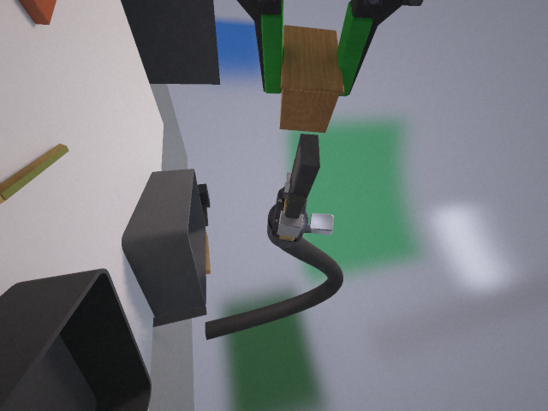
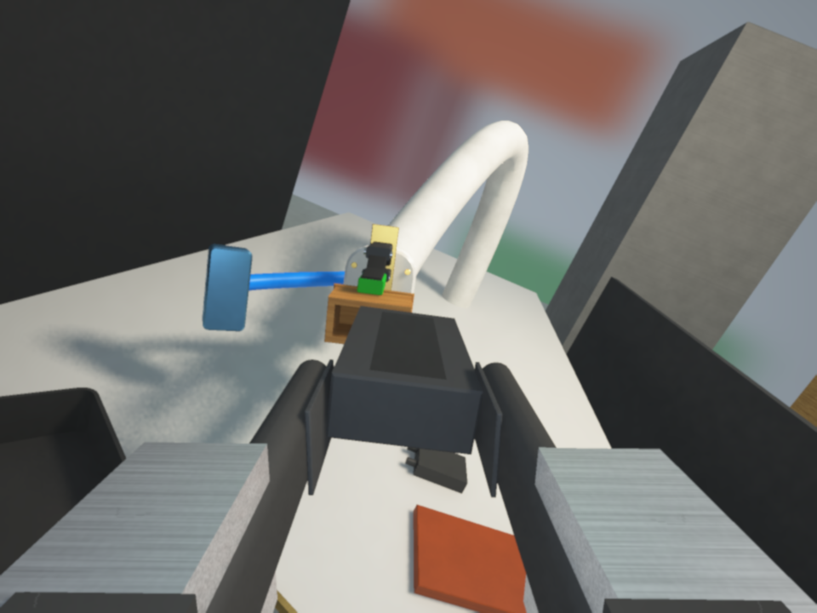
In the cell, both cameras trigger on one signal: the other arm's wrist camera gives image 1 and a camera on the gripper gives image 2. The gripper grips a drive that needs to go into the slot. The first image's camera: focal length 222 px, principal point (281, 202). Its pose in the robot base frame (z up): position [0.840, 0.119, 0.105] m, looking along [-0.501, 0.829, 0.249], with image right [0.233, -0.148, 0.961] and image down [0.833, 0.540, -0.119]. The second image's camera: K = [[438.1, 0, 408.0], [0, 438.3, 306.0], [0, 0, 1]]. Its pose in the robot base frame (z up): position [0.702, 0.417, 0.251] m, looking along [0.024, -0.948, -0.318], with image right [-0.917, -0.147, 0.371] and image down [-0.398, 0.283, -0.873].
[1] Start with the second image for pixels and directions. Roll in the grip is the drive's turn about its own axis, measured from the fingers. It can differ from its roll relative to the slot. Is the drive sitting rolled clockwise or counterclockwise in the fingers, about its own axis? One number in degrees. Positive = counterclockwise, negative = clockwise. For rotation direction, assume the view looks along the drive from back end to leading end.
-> -7
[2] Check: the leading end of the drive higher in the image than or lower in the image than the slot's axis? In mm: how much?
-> 15.7 mm higher
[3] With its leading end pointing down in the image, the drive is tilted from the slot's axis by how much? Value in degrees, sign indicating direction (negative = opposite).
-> 0
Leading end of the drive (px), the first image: (310, 149)
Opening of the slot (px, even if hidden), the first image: (302, 103)
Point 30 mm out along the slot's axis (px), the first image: (295, 136)
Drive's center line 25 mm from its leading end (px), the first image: (305, 164)
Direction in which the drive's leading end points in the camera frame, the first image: [0.08, -0.42, -0.90]
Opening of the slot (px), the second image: (367, 324)
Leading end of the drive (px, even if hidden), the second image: (404, 332)
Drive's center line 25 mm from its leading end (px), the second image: (404, 354)
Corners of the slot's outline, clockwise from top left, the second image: (335, 304), (403, 313), (399, 344), (332, 336)
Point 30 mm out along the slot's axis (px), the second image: (362, 342)
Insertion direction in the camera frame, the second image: [0.00, -0.24, 0.97]
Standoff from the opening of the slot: 65.1 mm
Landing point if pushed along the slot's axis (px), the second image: (405, 296)
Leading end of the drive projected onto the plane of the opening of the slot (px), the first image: (329, 85)
